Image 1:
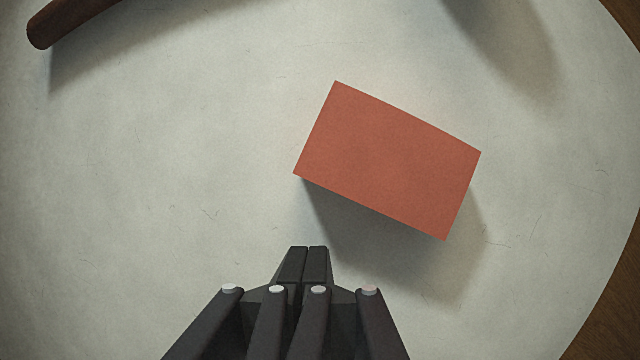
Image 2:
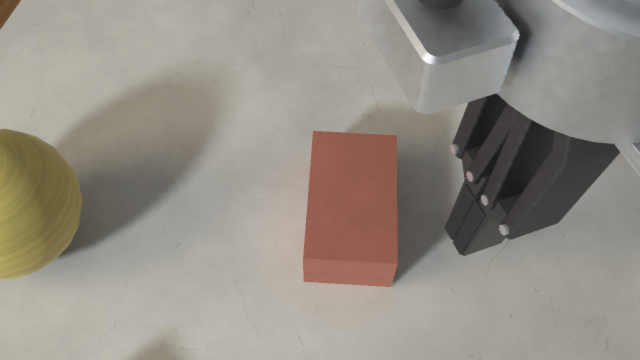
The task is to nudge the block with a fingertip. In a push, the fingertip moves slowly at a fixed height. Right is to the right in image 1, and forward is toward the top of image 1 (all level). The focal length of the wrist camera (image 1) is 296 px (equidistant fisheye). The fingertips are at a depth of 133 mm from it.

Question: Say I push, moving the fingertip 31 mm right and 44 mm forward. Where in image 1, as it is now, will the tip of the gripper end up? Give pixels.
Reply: [378, 176]

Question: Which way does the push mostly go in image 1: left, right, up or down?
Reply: up

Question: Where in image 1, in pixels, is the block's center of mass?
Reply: [387, 162]

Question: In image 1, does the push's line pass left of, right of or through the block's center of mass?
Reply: Through it

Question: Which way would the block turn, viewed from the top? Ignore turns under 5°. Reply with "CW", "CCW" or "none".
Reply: none
